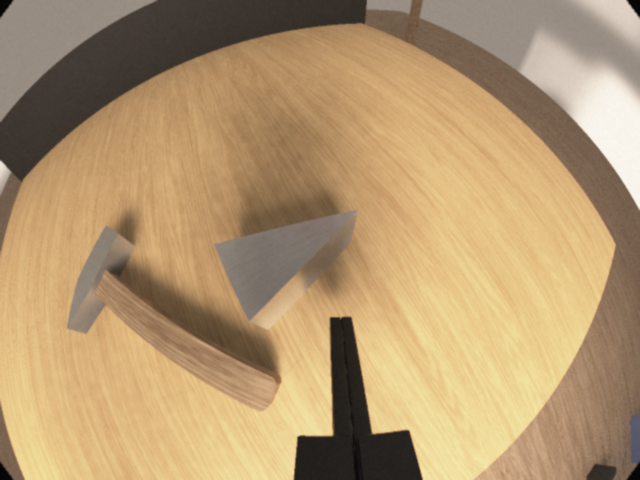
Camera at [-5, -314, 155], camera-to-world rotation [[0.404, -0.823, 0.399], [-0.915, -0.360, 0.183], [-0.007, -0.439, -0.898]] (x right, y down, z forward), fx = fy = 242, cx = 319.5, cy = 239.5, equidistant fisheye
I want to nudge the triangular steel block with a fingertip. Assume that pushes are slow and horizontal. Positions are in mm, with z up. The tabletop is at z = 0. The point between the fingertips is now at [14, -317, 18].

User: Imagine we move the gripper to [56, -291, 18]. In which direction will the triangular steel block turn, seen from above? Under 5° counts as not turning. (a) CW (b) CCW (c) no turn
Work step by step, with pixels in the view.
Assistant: The push goes from [340, 322] to [327, 242].
In the view, it goes mostly up.
The center of mass is at [280, 269].
The push's line passes right of the center of mass.
Pushing up, right of the center of mass, turns it counterclockwise.
Answer: b
